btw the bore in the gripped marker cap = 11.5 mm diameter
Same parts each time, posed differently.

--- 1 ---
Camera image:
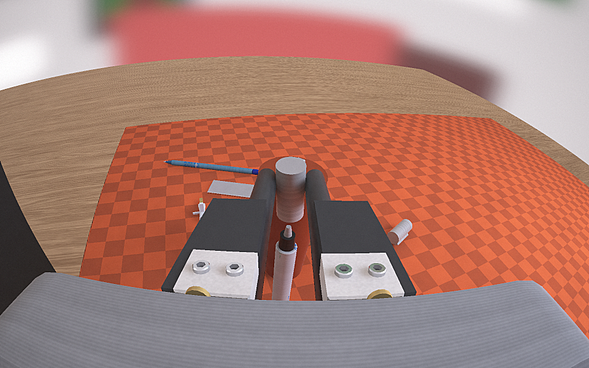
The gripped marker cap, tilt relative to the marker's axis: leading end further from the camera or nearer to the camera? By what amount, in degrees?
4 deg further
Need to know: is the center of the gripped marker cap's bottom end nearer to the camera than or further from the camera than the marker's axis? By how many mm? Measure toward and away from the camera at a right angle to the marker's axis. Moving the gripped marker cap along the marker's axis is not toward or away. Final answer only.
1.5 mm further
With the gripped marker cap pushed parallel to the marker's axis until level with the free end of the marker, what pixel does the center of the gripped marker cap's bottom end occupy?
(288,225)
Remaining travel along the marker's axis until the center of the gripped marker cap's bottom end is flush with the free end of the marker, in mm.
8.8 mm

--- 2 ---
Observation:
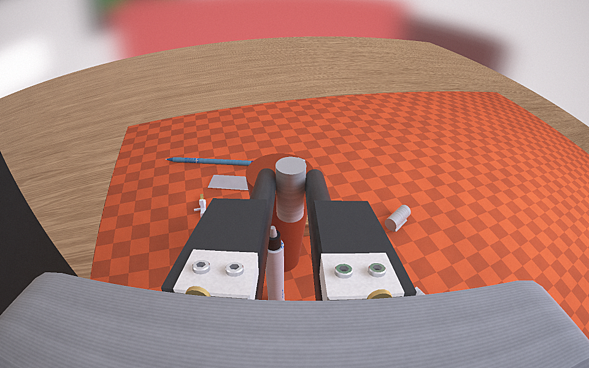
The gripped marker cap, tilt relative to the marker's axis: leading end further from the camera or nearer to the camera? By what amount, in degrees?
0 deg
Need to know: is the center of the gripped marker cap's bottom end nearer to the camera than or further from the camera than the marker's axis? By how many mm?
2.3 mm nearer
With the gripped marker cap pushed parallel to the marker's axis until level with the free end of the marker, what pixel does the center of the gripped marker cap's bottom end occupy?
(289,230)
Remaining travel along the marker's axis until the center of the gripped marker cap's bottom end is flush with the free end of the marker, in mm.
14.0 mm

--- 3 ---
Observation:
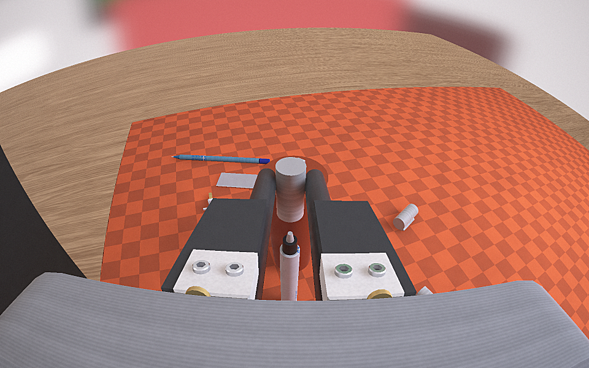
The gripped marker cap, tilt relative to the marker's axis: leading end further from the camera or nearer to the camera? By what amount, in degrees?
0 deg
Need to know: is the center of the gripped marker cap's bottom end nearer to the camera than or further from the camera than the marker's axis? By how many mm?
0.0 mm
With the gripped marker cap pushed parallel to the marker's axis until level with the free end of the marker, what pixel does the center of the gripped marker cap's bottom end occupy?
(289,233)
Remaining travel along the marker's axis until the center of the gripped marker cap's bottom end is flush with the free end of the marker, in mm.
17.8 mm

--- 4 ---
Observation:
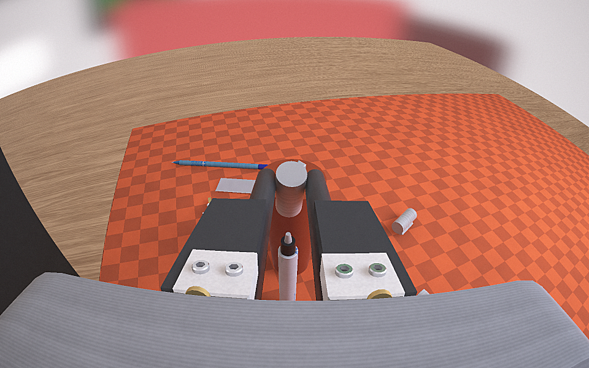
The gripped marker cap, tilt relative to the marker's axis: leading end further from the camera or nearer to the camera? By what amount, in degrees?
19 deg further
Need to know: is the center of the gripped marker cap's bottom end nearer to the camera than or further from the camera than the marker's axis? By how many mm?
4.8 mm further
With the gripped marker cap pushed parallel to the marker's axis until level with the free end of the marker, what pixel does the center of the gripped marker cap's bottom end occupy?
(288,228)
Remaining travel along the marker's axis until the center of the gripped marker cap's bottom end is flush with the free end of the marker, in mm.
18.8 mm

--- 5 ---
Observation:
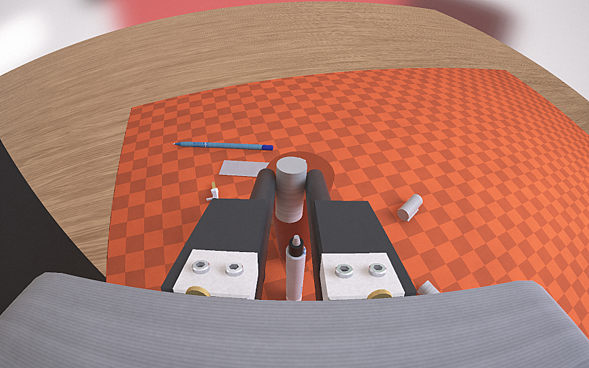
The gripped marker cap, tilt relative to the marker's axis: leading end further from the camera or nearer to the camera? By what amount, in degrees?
8 deg nearer
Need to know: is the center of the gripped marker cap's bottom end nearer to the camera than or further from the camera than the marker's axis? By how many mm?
2.7 mm further
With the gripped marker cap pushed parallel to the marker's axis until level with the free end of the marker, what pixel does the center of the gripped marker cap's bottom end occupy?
(288,233)
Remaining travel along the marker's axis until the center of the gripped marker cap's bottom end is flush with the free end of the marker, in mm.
18.9 mm

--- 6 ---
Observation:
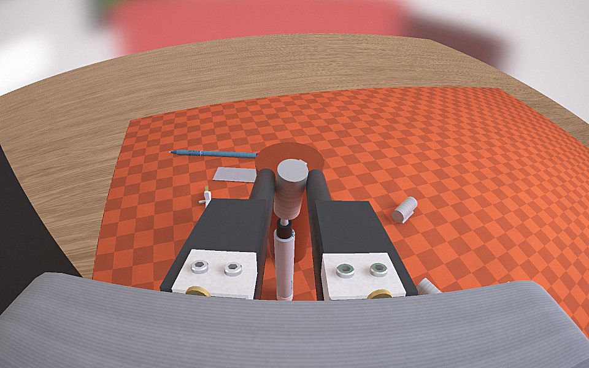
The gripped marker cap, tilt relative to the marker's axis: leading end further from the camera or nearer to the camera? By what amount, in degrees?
10 deg further
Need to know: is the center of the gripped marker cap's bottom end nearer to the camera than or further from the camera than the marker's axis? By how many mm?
1.0 mm nearer
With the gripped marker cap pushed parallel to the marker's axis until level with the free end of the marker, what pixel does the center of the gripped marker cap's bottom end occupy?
(286,216)
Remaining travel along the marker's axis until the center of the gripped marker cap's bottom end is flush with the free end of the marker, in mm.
5.9 mm

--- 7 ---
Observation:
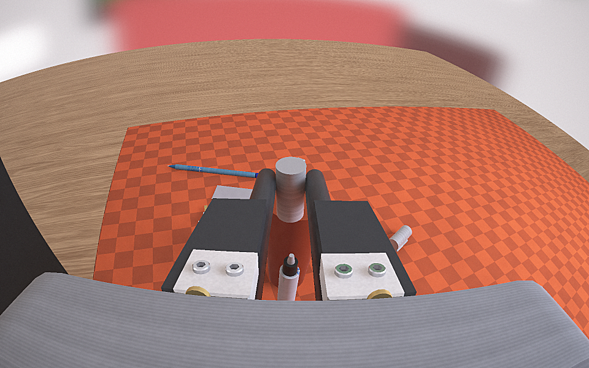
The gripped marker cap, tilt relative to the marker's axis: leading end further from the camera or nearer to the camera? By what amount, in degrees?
1 deg further
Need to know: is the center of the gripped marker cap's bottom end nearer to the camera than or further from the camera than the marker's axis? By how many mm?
7.3 mm further
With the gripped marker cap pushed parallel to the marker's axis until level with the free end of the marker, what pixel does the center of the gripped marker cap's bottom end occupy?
(286,245)
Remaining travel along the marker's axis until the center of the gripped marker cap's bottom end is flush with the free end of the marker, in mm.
28.3 mm

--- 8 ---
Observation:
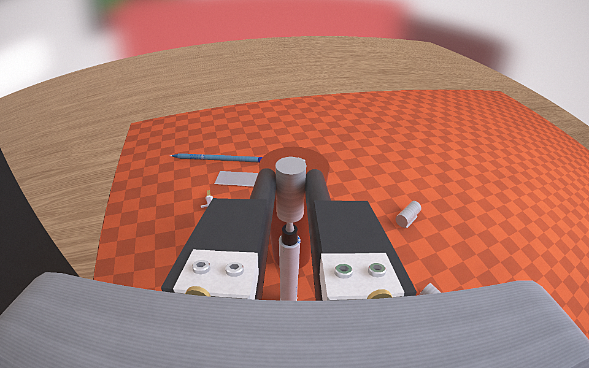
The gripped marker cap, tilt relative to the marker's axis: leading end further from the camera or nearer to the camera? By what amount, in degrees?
0 deg
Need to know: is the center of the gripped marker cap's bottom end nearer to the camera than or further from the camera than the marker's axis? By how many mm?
0.0 mm
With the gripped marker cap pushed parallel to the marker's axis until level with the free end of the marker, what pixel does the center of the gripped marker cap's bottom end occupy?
(289,221)
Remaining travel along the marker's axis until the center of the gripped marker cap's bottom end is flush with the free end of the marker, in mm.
6.6 mm
